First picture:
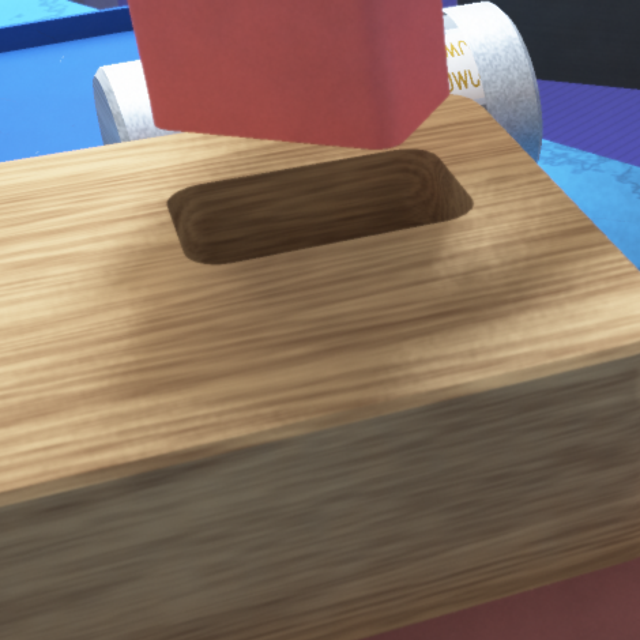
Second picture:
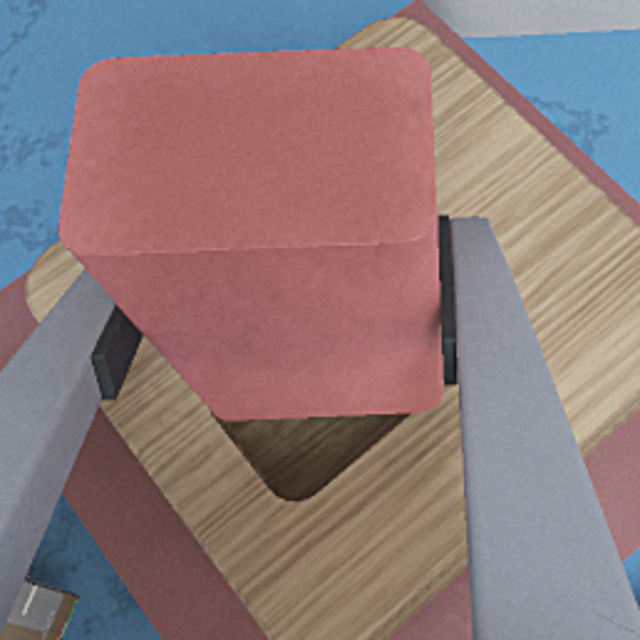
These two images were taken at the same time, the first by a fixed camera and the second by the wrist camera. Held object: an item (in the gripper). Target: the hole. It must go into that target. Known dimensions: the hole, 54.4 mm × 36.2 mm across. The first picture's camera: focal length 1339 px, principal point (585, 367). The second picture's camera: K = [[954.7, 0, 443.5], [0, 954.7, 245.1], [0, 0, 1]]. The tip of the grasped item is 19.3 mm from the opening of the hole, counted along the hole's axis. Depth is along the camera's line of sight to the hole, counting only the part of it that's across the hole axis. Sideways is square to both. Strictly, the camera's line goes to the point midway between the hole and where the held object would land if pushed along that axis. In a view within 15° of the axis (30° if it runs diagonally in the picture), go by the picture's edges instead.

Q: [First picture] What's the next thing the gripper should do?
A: Twist the item 39 degrees counterclockwise, as seen from its top. Then push it straight in.
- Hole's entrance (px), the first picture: (319, 202)
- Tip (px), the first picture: (304, 108)
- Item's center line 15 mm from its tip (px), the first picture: (292, 28)
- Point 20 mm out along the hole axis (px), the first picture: (306, 103)
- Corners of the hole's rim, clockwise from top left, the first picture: (161, 190), (428, 144), (484, 213), (190, 271)
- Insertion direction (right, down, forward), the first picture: [0.02, 0.84, 0.54]
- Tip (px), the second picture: (327, 346)
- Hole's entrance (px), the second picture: (337, 375)
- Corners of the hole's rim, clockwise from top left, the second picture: (194, 393), (379, 249), (478, 357), (290, 516)
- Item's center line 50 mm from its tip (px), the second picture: (290, 248)
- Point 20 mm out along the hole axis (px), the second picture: (326, 347)
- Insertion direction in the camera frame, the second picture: [0.02, 0.41, 0.91]
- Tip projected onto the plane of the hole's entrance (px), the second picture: (338, 373)
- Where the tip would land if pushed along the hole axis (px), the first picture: (317, 203)
